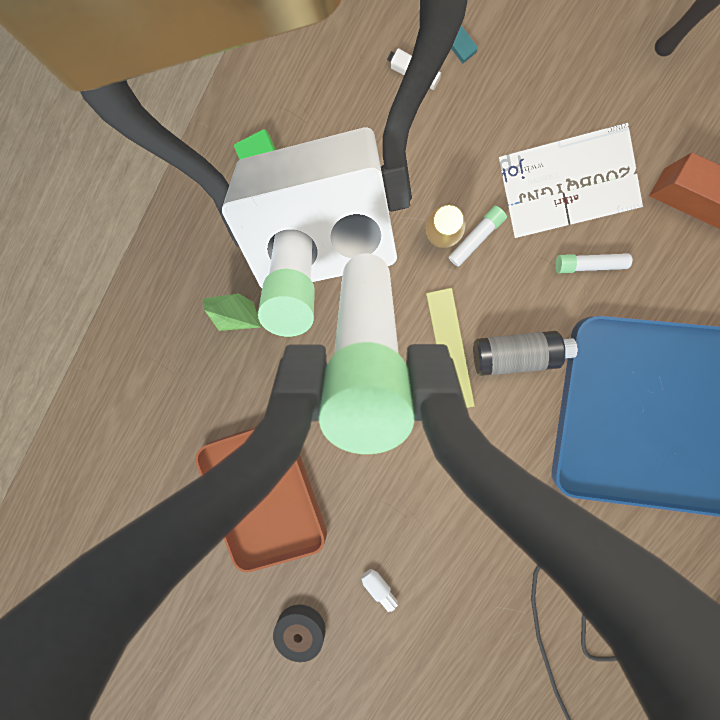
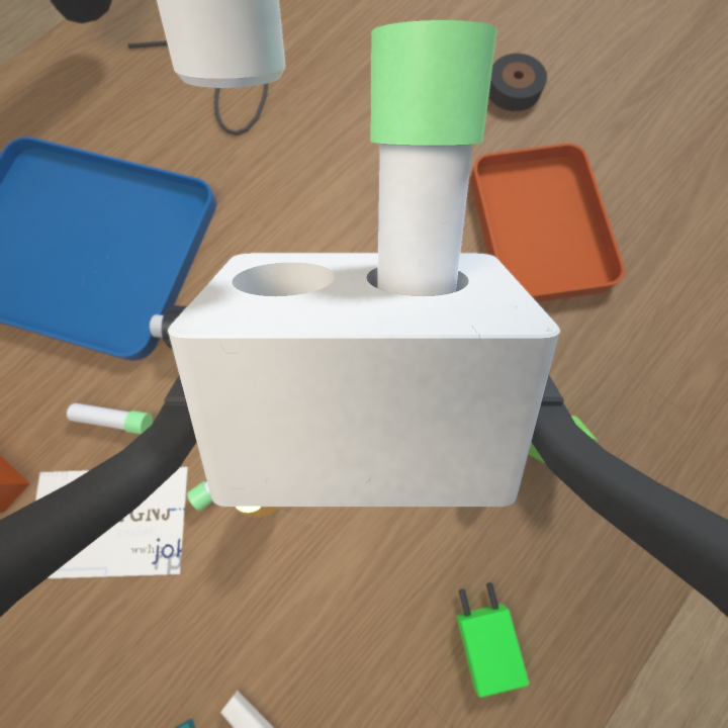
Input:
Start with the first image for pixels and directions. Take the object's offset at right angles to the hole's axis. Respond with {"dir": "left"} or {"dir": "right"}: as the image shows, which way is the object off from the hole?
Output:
{"dir": "right"}
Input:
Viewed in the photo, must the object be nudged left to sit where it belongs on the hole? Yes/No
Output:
Yes
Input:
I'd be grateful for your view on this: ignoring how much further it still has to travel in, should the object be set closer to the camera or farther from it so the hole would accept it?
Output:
farther
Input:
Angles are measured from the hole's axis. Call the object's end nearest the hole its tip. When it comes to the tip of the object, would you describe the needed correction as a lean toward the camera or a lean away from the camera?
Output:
Toward
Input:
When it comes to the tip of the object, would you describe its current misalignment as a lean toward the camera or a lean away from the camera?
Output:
Away
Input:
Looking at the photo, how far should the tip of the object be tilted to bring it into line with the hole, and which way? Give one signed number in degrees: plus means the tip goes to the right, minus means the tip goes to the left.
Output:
-2°
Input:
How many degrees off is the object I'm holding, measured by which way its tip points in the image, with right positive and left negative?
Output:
2°
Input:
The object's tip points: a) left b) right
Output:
b
